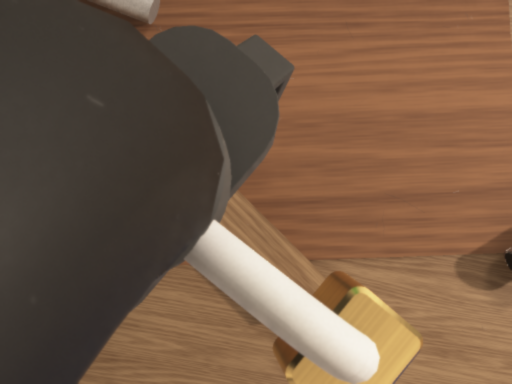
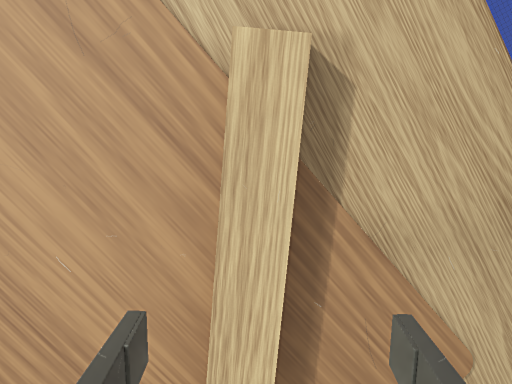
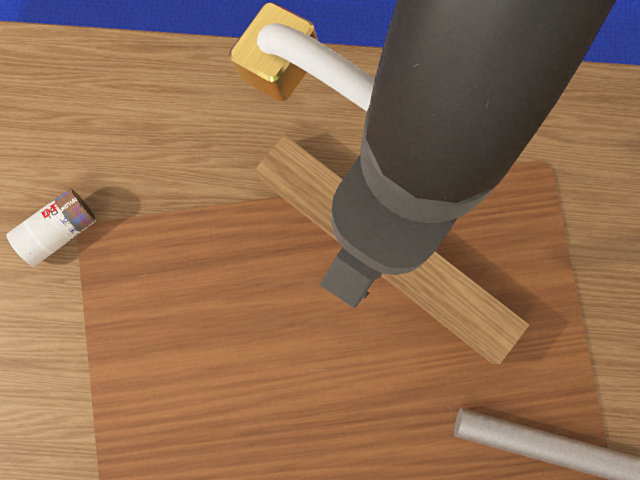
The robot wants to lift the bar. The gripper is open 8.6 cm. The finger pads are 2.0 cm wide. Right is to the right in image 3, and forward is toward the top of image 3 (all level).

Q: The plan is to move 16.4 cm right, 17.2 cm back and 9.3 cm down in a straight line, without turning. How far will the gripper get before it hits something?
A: All the way
